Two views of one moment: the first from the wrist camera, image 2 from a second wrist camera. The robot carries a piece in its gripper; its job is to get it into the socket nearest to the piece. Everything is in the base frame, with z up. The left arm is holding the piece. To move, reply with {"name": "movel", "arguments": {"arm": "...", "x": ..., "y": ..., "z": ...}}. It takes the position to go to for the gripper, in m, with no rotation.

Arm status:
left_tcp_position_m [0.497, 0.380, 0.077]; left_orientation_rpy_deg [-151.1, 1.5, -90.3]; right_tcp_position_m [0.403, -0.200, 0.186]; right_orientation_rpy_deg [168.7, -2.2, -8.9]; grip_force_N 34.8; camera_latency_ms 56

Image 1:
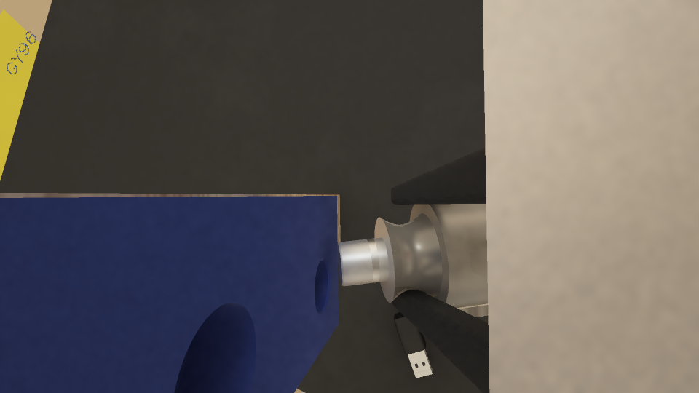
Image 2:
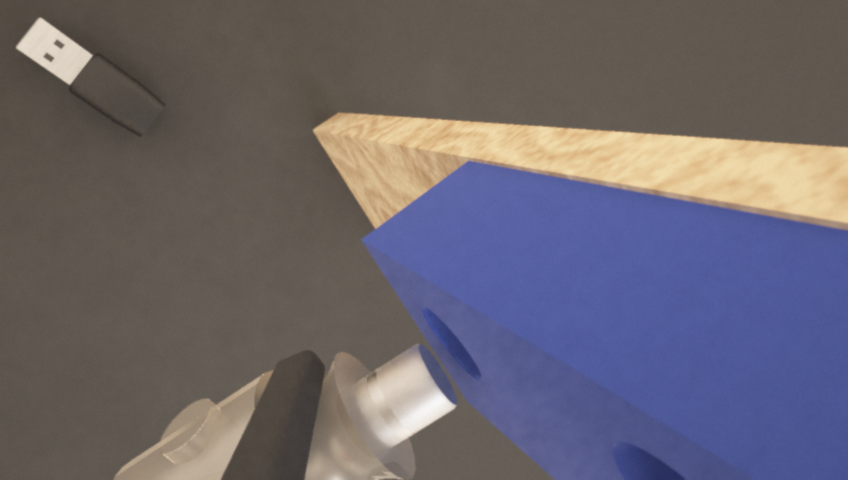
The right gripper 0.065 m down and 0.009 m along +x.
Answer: {"name": "movel", "arguments": {"arm": "right", "x": 0.412, "y": -0.200, "z": 0.121}}
